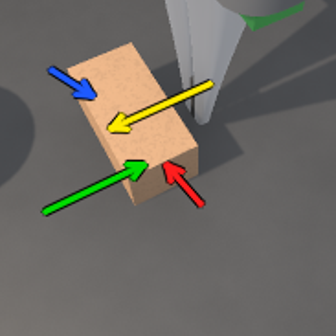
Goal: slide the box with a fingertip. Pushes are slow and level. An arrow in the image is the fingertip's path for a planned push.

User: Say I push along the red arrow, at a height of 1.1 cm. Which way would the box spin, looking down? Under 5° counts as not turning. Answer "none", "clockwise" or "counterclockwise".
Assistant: none
